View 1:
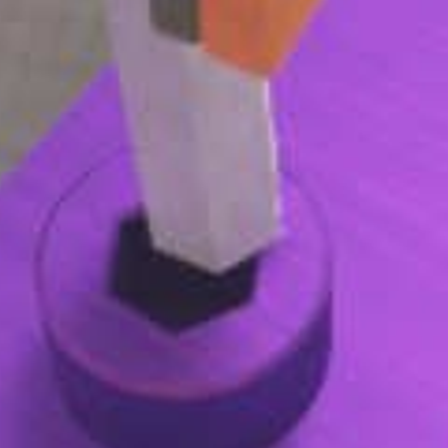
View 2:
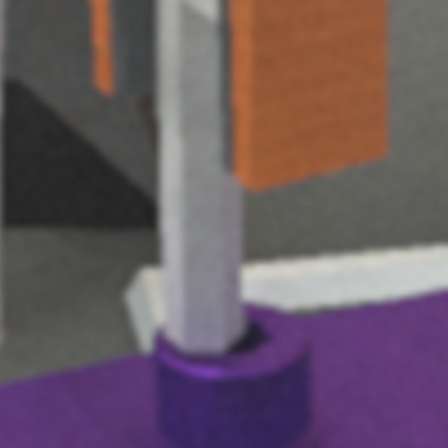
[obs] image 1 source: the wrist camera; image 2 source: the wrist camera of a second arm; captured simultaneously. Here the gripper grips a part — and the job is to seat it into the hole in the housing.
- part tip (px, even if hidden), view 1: (217, 215)
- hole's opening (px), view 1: (183, 257)
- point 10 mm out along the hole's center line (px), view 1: (173, 150)
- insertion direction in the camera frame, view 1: [0.00, 0.59, 0.80]
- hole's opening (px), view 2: (231, 334)
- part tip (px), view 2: (203, 336)
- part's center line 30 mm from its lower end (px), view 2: (201, 52)
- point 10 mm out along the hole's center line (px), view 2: (228, 241)
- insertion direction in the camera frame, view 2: [0.01, 0.83, 0.56]
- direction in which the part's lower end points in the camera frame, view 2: [-0.02, 0.79, 0.61]
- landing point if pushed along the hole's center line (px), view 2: (204, 340)
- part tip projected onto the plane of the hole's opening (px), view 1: (217, 219)
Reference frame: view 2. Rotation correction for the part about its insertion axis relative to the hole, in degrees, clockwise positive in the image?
+8
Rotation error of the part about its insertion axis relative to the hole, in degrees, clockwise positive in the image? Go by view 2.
-8
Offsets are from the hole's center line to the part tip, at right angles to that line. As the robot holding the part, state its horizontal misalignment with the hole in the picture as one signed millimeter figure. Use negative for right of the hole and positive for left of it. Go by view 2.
+3 mm
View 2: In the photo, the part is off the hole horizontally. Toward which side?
The left side
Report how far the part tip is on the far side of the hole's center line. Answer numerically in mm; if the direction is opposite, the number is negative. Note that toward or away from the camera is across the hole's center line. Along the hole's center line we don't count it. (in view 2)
-1
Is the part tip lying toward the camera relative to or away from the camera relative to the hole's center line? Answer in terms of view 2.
toward
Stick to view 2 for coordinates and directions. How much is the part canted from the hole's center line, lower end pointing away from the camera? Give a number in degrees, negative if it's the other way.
+4
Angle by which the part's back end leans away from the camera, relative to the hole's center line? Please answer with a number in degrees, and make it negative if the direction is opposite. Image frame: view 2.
-4
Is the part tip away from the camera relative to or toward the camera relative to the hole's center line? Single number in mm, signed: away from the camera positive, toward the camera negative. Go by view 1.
+2
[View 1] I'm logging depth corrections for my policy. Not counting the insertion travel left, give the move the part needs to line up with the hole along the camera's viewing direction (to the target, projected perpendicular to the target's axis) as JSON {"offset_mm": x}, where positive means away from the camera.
{"offset_mm": -2}
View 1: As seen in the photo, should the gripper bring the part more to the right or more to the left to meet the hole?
It should bring it more to the left.
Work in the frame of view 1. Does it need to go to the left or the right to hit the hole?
left
